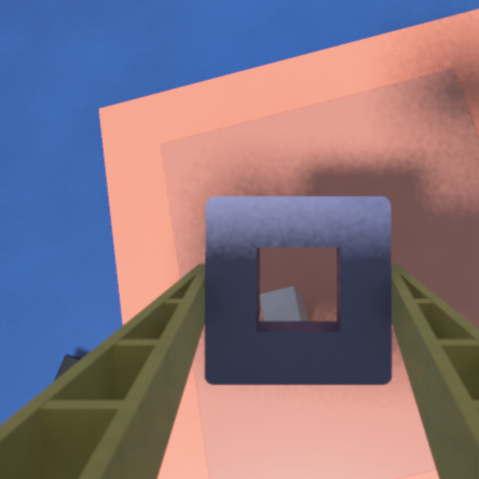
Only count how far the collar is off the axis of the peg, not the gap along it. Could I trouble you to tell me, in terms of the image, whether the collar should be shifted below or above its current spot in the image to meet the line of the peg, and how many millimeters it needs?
Above, 1 mm
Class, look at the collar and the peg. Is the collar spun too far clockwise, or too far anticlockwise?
clockwise
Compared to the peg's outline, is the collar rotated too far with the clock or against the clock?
with
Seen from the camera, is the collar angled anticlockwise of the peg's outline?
No
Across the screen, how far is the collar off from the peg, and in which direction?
11 mm to the right
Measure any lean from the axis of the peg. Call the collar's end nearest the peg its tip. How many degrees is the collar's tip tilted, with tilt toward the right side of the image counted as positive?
-7.9°
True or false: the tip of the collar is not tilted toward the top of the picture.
False
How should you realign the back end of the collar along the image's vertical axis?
Tilt it up
